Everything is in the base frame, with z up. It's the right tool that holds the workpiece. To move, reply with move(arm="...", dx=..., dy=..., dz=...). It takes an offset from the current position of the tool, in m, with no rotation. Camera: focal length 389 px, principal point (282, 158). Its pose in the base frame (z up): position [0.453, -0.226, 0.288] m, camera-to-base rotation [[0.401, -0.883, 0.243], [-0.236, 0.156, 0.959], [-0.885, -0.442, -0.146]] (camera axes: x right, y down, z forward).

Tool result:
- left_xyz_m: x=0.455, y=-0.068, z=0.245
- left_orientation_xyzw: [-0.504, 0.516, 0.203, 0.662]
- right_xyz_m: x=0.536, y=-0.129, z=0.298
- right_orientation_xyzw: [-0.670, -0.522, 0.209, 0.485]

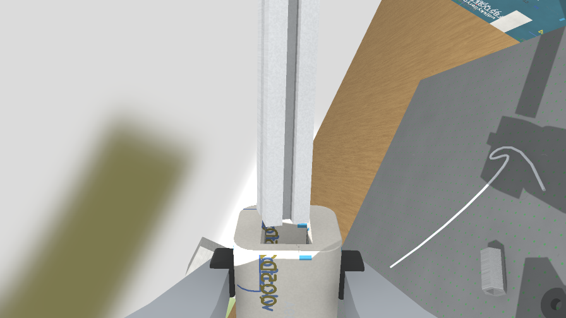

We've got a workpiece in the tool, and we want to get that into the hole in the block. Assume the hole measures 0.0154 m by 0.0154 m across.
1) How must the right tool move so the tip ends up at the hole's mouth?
move(arm="right", dx=-0.004, dy=0.002, dz=-0.004)
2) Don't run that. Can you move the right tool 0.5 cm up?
move(arm="right", dx=0.000, dy=0.000, dz=0.005)
